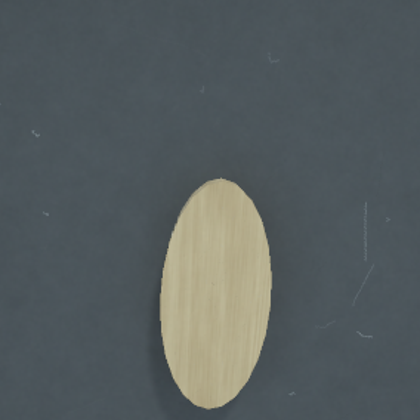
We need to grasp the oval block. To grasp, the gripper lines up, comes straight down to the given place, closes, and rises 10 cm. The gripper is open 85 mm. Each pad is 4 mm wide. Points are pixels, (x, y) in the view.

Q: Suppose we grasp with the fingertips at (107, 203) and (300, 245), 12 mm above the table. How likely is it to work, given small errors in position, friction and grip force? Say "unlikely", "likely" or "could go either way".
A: could go either way
